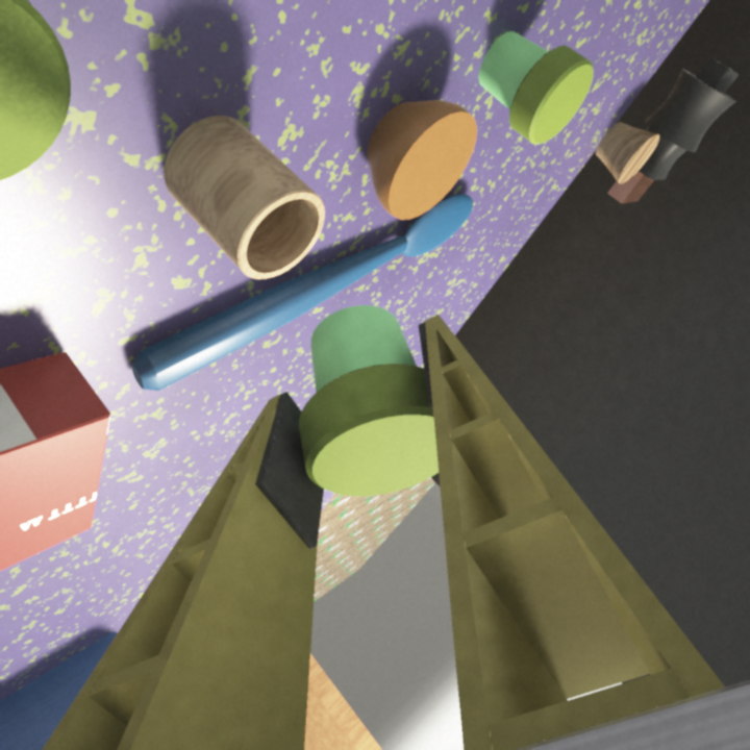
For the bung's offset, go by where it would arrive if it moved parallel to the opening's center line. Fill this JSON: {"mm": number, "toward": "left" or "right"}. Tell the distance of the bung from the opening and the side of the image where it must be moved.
{"mm": 4.1, "toward": "right"}
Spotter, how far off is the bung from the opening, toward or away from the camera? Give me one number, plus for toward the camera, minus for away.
+5.9 mm
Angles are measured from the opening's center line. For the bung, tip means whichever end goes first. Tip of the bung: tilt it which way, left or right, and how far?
22° to the left
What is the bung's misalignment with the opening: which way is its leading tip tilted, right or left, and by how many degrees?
Right, 22 degrees
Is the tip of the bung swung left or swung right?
It's swung right.
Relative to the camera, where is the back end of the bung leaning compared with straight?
Toward the camera
